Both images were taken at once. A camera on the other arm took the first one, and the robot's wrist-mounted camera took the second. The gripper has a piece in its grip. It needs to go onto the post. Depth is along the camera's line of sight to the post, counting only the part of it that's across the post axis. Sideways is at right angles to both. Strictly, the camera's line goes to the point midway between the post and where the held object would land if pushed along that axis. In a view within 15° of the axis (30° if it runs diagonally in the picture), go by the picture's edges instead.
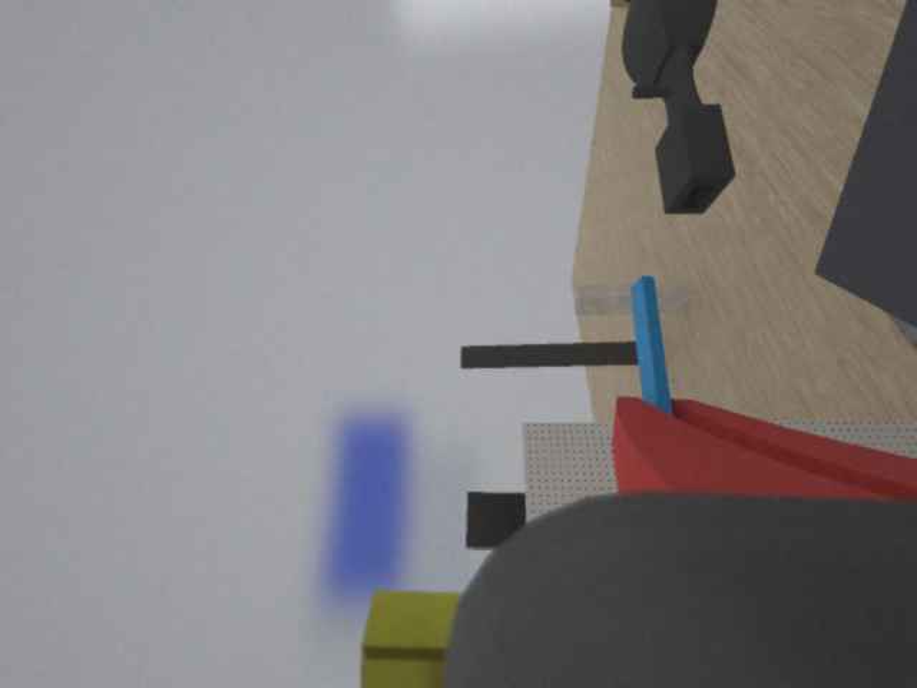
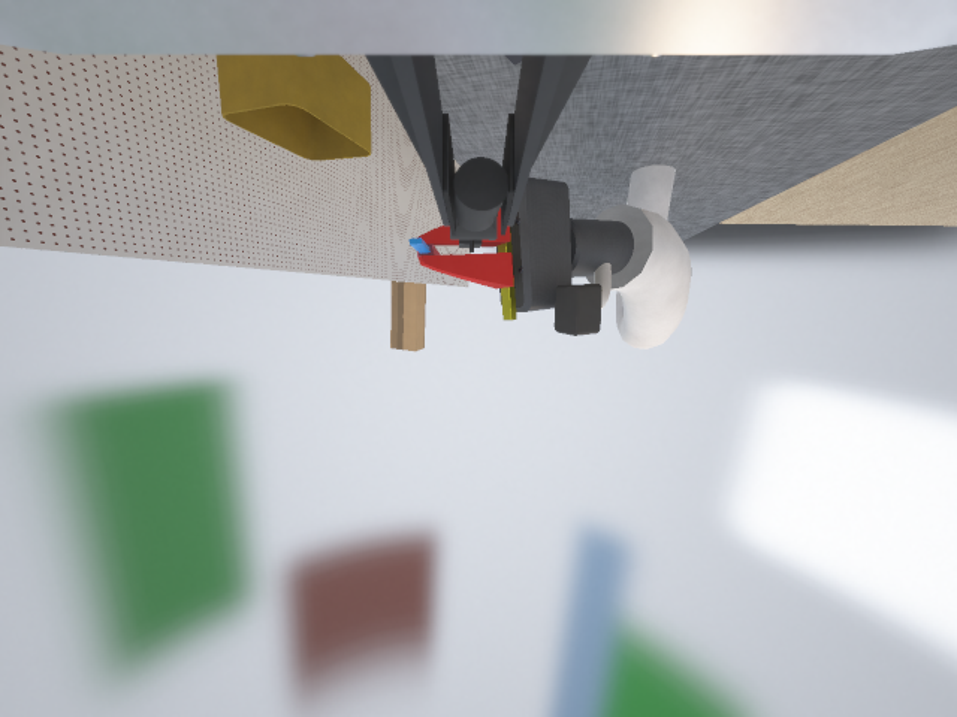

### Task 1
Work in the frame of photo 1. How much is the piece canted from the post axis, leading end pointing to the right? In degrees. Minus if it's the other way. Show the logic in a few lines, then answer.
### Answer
Leading end at [697, 196]
50 mm back along its center line: [664, 10]
If it were straight, that would be at [664, 19]
The difference has a component of 0.1 px to the right
At about 5.22 px/mm, that's 0.1 / 5.22 = 0.0 mm
Its back end leans asin(0.0 / 50) = 0° that way
=> 0
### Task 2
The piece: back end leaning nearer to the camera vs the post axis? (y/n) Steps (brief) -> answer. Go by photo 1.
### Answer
Leading end at [697, 196]
50 mm back along its center line: [664, 10]
If it were straight, that would be at [664, 19]
The difference has a component of 9.9 px nearer to the camera
At about 4.14 px/mm, that's 9.9 / 4.14 = 2.4 mm
Its back end leans asin(2.4 / 50) = 3° that way, so its leading end points further from the camera
=> yes
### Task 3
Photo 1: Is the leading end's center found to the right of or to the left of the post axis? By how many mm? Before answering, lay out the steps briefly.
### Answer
Leading end at [697, 196], post at [641, 282]
Gap along the axis ≈ 2.2 mm
Pushed straight on, it lands at [699, 206]
Its miss has a component of 67.1 px to the right
Scale that way ≈ 5.01 px/mm
Offset = 67.1 / 5.01 = 13.4 mm
=> right, 13.4 mm
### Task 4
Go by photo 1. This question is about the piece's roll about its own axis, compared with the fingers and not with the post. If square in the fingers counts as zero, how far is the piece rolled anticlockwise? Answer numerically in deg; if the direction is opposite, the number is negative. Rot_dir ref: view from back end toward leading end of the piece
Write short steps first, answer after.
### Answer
Across its leading end, its midline runs from [676, 197] to [719, 196]
Square in the fingers, that would run from [676, 197] to [719, 196]
So it's rolled about 0°
=> 0
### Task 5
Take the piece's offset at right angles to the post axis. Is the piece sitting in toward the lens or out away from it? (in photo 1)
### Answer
in
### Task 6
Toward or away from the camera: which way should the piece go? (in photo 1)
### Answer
Away from the camera
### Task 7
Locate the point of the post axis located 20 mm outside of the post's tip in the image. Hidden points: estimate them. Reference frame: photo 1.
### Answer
[633, 217]
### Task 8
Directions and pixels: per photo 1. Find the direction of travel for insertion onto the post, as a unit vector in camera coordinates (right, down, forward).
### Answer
[-0.04, 0.94, -0.34]
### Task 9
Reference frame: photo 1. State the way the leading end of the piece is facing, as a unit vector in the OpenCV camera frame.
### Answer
[-0.01, 0.95, -0.30]
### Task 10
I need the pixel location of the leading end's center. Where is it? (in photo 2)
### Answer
[469, 240]
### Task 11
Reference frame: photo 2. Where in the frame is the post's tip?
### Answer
[415, 241]
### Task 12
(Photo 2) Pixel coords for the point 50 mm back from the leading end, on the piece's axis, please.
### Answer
[473, 220]
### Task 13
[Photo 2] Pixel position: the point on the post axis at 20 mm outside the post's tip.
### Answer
[408, 234]
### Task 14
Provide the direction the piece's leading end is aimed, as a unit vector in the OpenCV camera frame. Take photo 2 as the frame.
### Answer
[-0.06, -0.21, 0.98]
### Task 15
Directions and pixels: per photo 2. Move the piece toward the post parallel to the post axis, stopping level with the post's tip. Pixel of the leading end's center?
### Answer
[469, 241]
